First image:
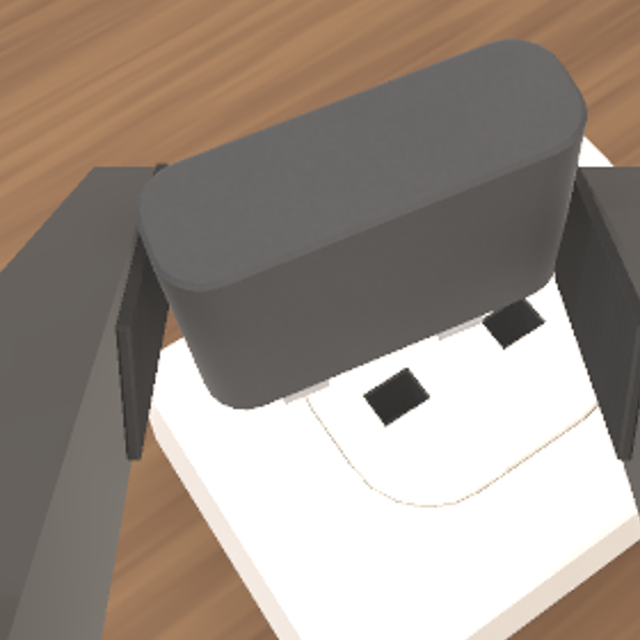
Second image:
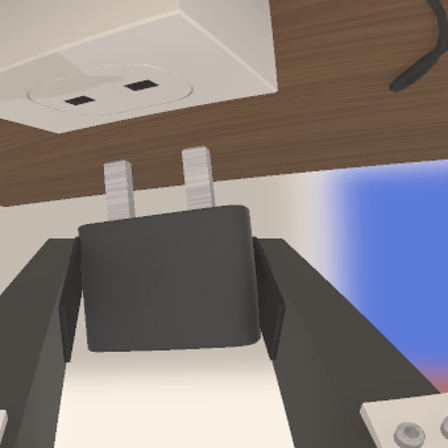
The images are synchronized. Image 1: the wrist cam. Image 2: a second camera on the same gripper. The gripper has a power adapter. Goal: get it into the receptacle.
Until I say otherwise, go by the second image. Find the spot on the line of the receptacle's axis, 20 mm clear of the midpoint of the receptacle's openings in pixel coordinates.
[109, 161]
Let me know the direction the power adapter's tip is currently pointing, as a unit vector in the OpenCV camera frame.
[-0.09, -0.99, 0.09]
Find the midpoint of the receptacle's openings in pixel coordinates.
[109, 93]
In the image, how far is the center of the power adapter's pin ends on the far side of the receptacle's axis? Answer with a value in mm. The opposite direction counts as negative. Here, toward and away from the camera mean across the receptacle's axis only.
-8.4
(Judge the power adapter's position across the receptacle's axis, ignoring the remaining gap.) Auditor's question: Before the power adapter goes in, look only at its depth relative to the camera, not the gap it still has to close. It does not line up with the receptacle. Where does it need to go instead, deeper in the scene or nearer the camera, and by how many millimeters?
Deeper in the scene, 8.4 mm
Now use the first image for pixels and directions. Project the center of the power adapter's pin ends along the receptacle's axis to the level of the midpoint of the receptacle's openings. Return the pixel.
[374, 410]
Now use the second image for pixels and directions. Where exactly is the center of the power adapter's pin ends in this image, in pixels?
[155, 155]
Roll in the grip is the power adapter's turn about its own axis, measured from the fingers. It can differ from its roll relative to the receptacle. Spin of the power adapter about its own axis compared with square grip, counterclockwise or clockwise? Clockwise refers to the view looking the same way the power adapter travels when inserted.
counterclockwise
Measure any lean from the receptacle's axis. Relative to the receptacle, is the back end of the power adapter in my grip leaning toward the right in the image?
Yes
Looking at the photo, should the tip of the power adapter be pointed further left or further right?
It should be pointed further right.
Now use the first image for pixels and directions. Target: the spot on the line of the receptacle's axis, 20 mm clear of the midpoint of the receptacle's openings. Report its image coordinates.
[468, 296]
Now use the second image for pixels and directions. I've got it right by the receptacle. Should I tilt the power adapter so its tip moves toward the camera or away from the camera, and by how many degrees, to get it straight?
Tip toward the camera, 2°
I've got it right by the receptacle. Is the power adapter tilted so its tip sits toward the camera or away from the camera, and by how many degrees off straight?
Tip away from the camera, 2°
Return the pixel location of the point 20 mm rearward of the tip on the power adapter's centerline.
[162, 231]
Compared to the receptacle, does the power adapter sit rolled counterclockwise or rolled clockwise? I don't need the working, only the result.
clockwise
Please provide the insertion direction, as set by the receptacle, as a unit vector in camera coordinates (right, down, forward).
[-0.02, -1.00, 0.05]
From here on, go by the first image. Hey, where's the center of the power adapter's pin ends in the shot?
[379, 351]
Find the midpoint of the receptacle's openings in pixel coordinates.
[455, 358]
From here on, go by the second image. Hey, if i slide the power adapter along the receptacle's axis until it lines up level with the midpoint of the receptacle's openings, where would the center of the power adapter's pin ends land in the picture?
[153, 82]
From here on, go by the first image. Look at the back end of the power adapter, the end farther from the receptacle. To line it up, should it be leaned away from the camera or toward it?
Away
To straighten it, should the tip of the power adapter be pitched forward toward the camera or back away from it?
The tip should be pitched forward toward the camera.
